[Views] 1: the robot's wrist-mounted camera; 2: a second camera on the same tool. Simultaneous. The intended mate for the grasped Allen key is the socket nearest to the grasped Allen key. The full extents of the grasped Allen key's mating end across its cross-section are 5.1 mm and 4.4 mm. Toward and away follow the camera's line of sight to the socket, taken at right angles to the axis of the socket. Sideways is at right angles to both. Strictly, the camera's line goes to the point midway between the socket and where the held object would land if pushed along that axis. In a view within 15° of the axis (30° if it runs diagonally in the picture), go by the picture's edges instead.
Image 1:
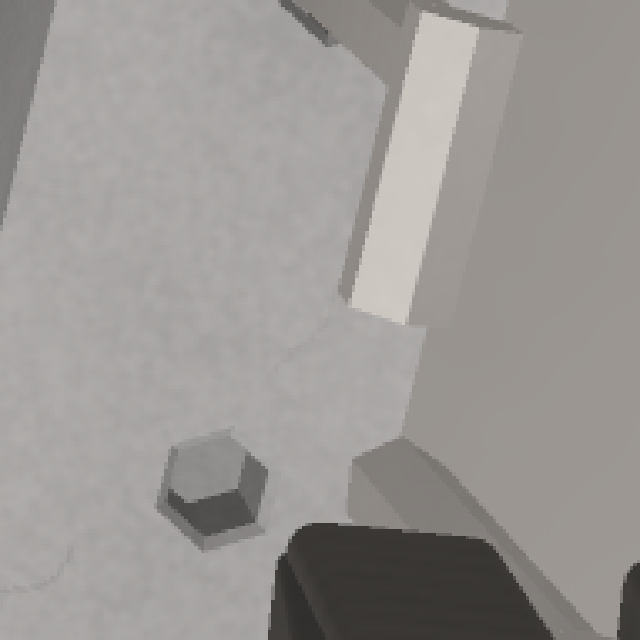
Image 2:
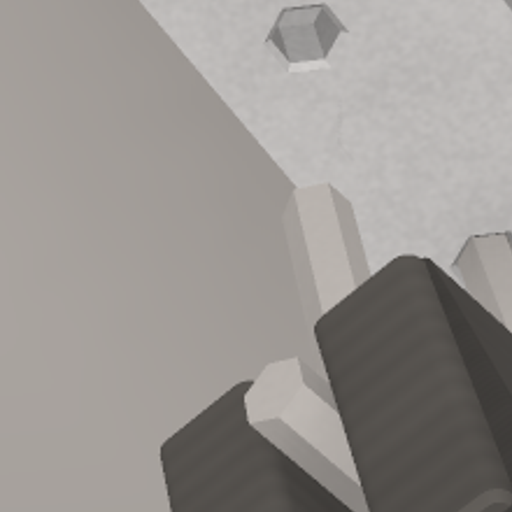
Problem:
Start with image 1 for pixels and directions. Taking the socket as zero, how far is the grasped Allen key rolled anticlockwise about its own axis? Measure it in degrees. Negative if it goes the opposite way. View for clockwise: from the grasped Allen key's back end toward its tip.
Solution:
+7
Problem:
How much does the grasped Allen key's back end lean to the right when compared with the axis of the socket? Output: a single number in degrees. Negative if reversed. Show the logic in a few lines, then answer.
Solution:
Tip at (394, 487)
10 mm back along its center line: (450, 554)
If it were straight, that would be at (442, 556)
The difference has a component of 8.0 px to the right
At about 22.93 px/mm, that's 8.0 / 22.93 = 0.3 mm
Its back end leans asin(0.3 / 10) = 2° that way, so its tip points to the left
So: +2
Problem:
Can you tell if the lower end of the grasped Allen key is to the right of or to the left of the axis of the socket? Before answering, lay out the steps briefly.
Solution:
Tip at (394, 487), socket at (218, 489)
Gap along the axis ≈ 12.5 mm
Pushed straight in, it lands at (342, 412)
Its miss has a component of 145.0 px to the right
Scale that way ≈ 20.11 px/mm
Offset = 145.0 / 20.11 = 7.2 mm
So: right
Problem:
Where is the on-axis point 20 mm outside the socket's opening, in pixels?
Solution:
(291, 623)
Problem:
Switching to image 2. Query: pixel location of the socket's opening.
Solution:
(306, 38)
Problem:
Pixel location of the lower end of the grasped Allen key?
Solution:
(315, 207)
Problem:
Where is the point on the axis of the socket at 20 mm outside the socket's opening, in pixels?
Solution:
(353, 180)
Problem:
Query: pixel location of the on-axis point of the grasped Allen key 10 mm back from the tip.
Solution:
(336, 290)
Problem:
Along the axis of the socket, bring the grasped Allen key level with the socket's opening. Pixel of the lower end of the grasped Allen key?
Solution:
(289, 118)
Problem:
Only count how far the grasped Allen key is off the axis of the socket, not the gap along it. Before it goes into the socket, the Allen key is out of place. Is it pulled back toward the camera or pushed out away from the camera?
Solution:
Pushed out
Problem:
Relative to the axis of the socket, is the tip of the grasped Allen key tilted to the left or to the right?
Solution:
right
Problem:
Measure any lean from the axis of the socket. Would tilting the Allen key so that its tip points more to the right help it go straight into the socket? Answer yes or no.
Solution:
no
